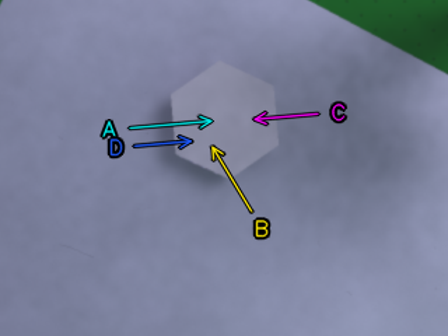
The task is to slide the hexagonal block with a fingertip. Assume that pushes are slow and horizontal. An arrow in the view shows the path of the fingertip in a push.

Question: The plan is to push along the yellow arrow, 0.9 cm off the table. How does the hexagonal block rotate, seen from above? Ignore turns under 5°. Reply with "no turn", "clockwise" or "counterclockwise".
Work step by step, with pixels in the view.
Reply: The push goes from [251, 211] to [212, 147].
In the view, it goes mostly up.
The center of mass is at [223, 121].
The push's line passes left of the center of mass.
Pushing up, left of the center of mass, turns it clockwise.
Answer: clockwise
